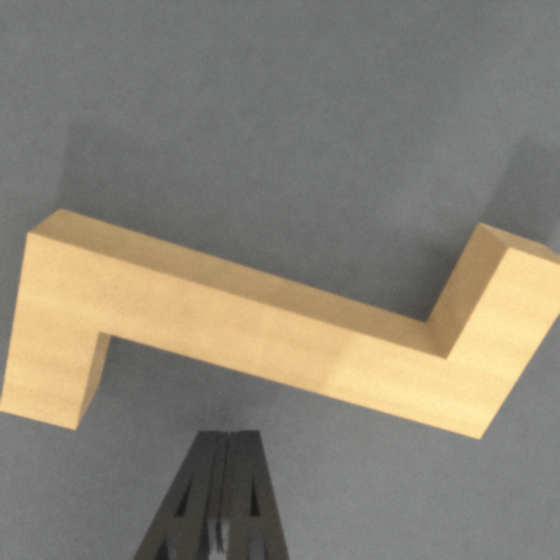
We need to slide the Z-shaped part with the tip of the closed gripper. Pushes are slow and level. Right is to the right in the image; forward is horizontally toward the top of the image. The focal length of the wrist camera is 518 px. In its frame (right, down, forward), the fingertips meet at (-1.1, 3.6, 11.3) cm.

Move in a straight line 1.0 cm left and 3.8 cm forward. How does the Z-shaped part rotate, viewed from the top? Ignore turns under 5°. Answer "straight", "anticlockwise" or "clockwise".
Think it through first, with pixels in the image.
The push goes from (229, 445) to (169, 286).
In the image, it goes mostly up.
The center of mass is at (275, 326).
The push's line passes left of the center of mass.
Pushing up, left of the center of mass, turns it clockwise.
Answer: clockwise
